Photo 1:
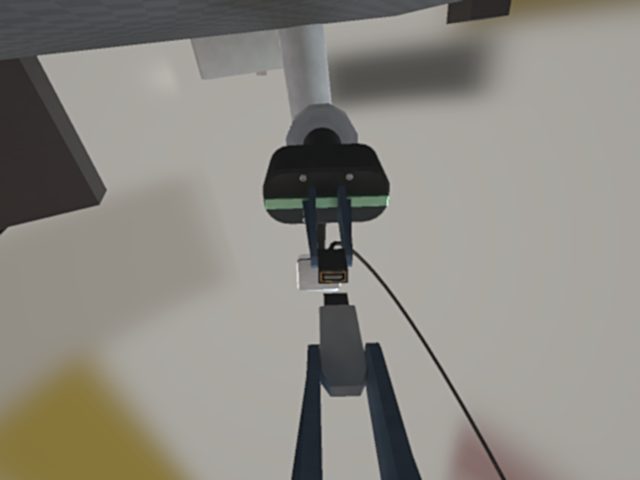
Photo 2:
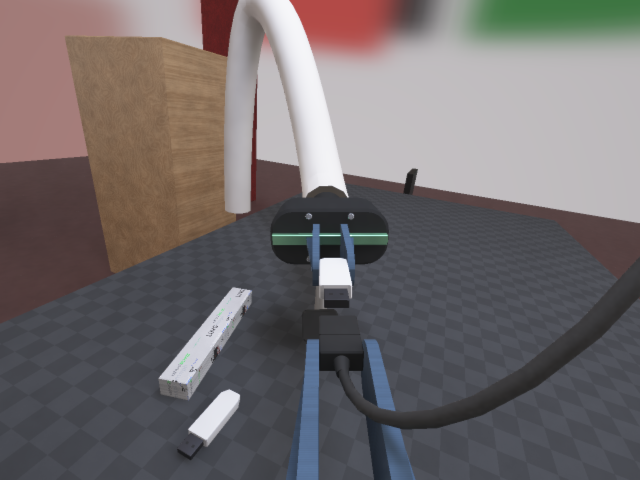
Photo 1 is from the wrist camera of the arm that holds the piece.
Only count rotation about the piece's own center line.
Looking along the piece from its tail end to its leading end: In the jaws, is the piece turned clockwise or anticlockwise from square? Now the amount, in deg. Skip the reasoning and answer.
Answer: 0.0°

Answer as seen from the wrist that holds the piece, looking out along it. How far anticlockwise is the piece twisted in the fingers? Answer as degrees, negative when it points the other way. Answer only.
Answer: 0.0
